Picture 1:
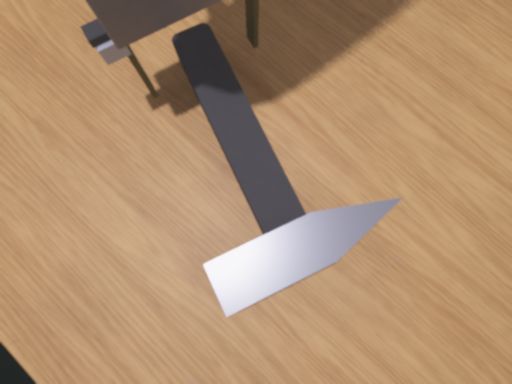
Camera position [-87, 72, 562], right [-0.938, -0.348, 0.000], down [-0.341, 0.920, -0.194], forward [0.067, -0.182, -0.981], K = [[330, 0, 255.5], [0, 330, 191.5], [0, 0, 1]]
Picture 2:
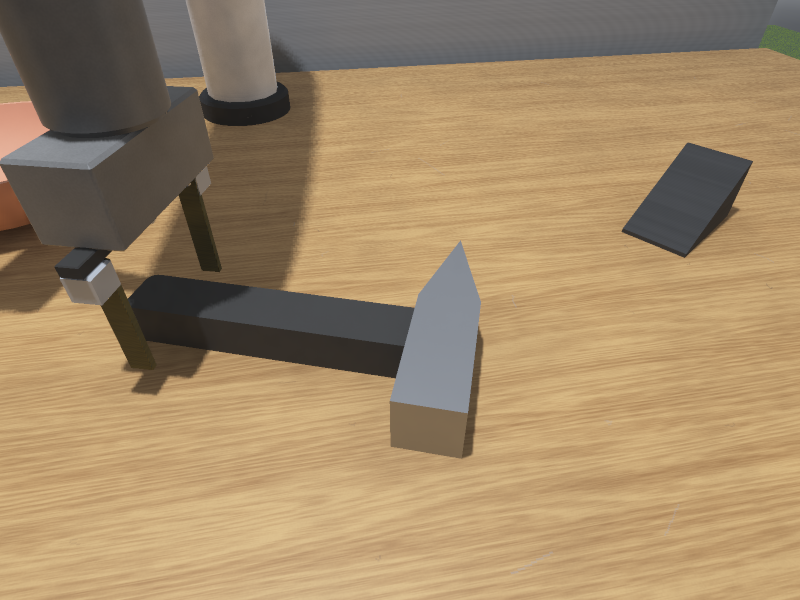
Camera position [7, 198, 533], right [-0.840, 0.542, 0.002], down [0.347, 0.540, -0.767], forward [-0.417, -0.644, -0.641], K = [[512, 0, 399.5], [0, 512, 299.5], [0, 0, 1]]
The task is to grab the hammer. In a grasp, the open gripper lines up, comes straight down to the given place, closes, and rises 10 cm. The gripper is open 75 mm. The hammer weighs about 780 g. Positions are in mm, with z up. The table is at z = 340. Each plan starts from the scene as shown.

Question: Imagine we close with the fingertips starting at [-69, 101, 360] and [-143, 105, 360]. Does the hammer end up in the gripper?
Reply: No.

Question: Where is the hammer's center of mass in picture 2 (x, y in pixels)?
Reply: [428, 346]

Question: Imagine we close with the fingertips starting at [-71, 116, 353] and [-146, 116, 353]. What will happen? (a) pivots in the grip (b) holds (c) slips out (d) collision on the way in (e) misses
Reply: e
